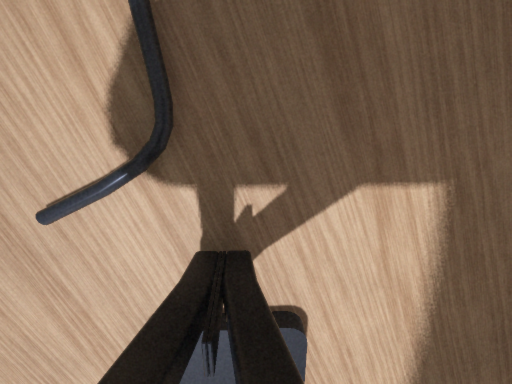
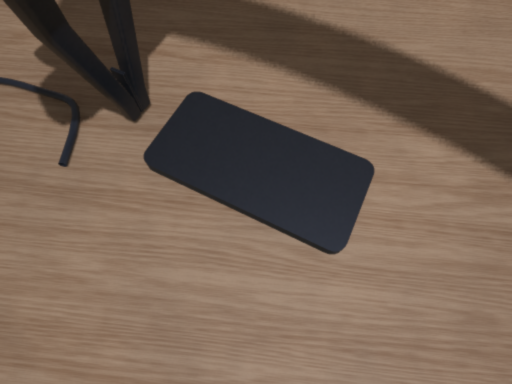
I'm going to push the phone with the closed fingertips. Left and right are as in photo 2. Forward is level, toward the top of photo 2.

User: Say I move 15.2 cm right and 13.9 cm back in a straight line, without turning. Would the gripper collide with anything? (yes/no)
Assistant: yes
